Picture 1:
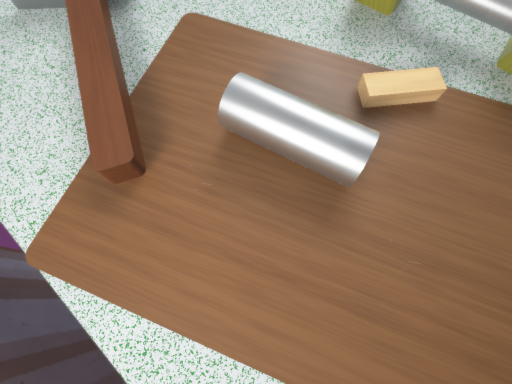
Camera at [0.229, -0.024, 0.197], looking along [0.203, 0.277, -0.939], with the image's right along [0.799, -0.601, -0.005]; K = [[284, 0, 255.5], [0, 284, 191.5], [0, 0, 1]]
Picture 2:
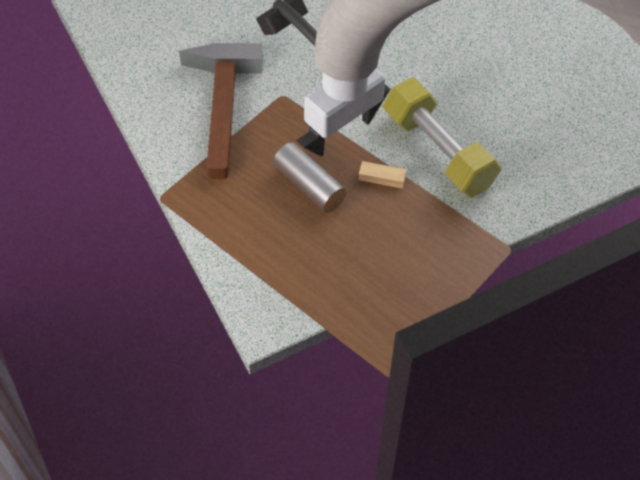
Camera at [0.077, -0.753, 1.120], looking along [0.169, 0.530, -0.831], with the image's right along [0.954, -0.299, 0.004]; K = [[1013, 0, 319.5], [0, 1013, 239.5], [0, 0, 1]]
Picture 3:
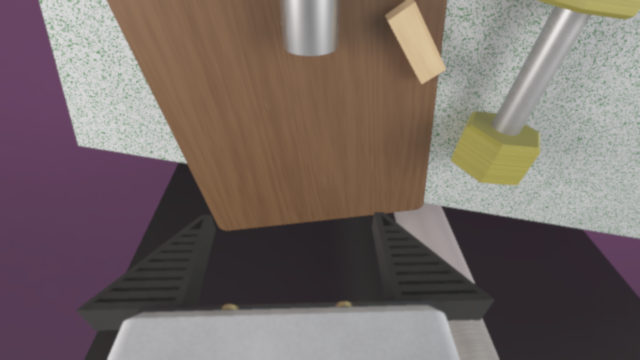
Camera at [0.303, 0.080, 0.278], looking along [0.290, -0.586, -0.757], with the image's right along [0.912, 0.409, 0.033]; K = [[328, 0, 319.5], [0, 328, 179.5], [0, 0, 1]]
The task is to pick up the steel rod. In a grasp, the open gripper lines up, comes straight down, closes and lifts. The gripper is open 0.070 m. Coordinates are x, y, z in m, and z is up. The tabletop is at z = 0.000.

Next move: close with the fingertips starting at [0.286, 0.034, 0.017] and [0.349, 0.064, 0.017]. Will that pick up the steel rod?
Yes

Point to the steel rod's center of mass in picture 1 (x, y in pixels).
[295, 129]
